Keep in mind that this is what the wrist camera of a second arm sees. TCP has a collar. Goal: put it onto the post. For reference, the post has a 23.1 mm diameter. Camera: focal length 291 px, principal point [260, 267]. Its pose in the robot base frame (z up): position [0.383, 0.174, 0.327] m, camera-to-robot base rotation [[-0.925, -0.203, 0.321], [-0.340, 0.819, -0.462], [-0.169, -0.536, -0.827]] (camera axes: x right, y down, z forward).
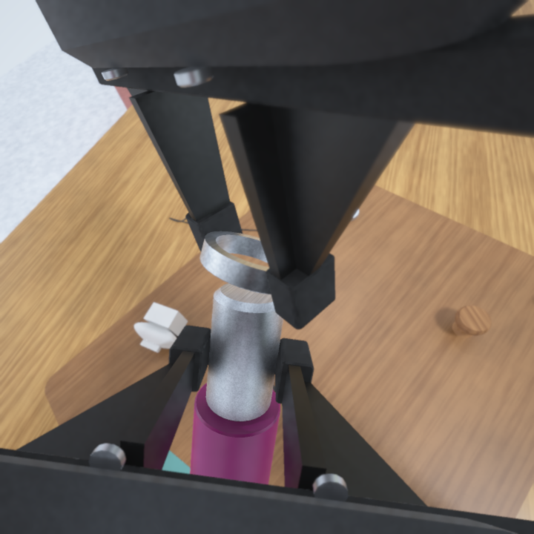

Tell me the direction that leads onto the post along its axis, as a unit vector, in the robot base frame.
[0.00, 0.70, -0.72]
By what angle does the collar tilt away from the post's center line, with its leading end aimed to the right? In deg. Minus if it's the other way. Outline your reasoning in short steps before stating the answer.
Leading end at [250, 269]
10 mm back along its center line: [260, 238]
If it were straight, that would be at [254, 236]
The difference has a component of 6.3 px to the right
At about 3.44 px/mm, that's 6.3 / 3.44 = 1.8 mm
Its rear end leans asin(1.8 / 10) = 10° that way, so its leading end points to the left
So: -10
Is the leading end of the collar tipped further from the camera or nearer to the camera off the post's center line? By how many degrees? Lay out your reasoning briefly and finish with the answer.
Leading end at [250, 269]
10 mm back along its center line: [260, 238]
If it were straight, that would be at [254, 236]
The difference has a component of 0.4 px nearer to the camera
At about 0.61 px/mm, that's 0.4 / 0.61 = 0.7 mm
Its rear end leans asin(0.7 / 10) = 4° that way, so its leading end points further from the camera
So: 4 deg further
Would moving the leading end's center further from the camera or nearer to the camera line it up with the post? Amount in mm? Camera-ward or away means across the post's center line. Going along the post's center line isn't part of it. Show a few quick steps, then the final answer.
Leading end at [250, 269], post at [250, 291]
Gap along the axis ≈ 8.2 mm
Pushed straight on, it lands at [247, 294]
Its miss has a component of 3.8 px nearer to the camera
Scale that way ≈ 1.15 px/mm
Offset = 3.8 / 1.15 = 3.3 mm
So: 3.3 mm further
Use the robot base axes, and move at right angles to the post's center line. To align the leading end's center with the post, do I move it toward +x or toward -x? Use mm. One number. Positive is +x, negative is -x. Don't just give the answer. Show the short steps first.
Move to the right ≈ 0.7 mm, along [-0.93, -0.26, -0.25]
Move further from the camera ≈ 3.3 mm, along [0.36, -0.67, -0.65]
x: 0.7 × -0.93 + 3.3 × 0.36 = 0.5 mm
So: 0.5
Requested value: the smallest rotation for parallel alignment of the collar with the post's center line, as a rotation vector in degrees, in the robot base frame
[0, 8, 8]
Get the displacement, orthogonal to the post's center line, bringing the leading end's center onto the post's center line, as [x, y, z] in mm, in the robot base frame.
[0.5, -2.4, -2.3]
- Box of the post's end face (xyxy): [220, 281, 280, 303]
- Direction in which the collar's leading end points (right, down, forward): [-0.29, 0.90, 0.33]
